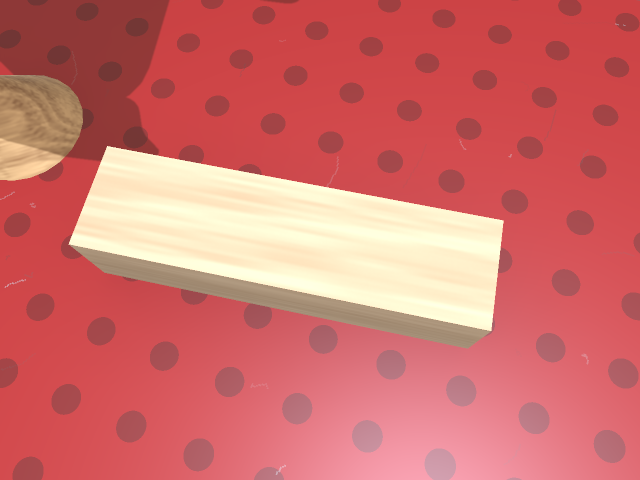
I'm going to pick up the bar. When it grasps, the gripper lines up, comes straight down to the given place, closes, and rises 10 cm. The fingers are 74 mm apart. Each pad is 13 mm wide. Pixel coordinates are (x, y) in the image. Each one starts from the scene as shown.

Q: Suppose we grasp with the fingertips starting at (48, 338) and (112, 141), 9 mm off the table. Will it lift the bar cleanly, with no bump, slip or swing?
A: No

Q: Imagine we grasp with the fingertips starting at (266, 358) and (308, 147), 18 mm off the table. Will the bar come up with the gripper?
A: Yes.

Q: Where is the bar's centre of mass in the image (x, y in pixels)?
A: (289, 248)

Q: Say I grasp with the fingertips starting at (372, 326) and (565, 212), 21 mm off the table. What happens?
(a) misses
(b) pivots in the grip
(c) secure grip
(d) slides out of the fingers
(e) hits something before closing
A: e

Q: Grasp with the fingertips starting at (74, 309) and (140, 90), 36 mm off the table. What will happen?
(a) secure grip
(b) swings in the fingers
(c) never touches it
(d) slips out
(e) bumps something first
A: c

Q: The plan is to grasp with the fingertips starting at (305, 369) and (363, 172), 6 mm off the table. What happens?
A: It's held firmly, and lifts cleanly.
